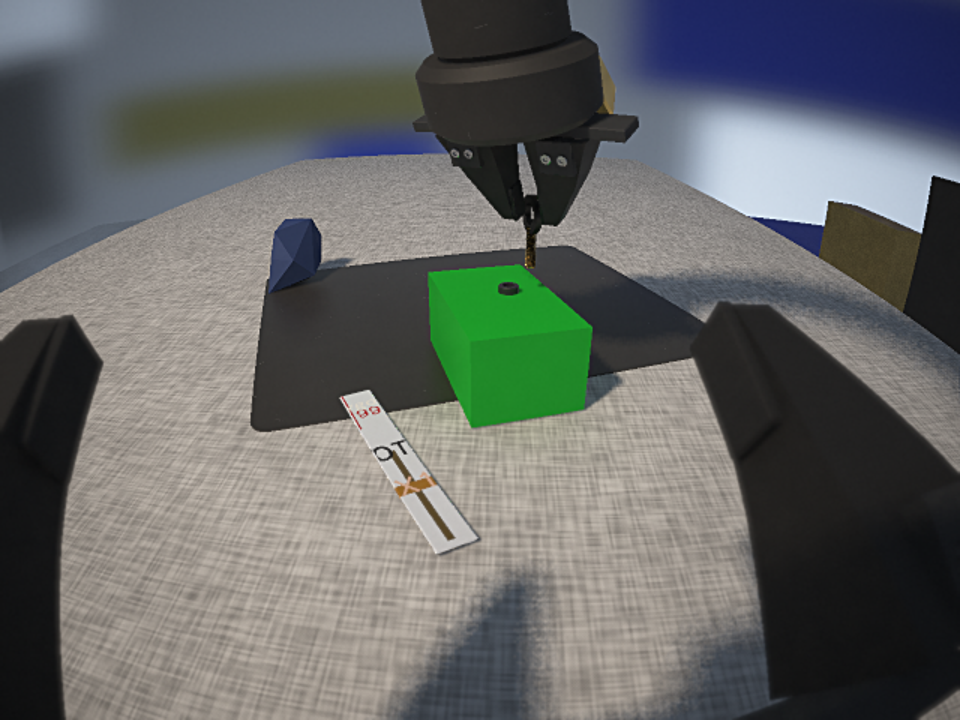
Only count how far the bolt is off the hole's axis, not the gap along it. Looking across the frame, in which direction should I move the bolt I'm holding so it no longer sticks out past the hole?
To the left.
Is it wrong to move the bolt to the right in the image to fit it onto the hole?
Yes
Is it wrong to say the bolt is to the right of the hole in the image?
No
